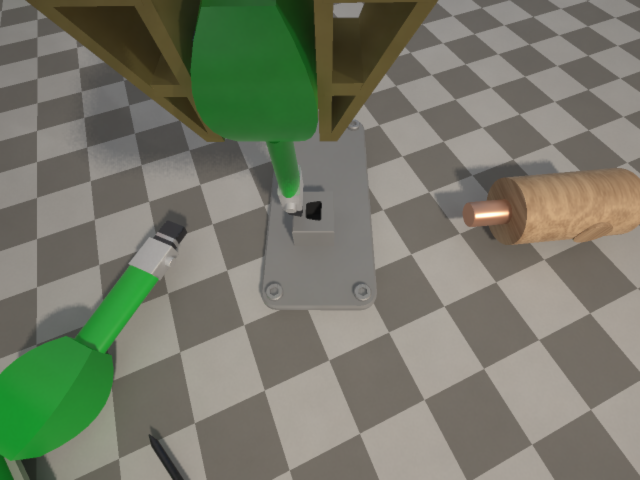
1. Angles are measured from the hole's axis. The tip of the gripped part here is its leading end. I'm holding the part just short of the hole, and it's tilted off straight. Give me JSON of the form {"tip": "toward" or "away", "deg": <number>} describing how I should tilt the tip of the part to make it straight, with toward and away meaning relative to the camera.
{"tip": "toward", "deg": 10}

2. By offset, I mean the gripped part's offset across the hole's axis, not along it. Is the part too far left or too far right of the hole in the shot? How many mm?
Left, 7 mm

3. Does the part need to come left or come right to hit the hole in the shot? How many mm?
Right, 7 mm
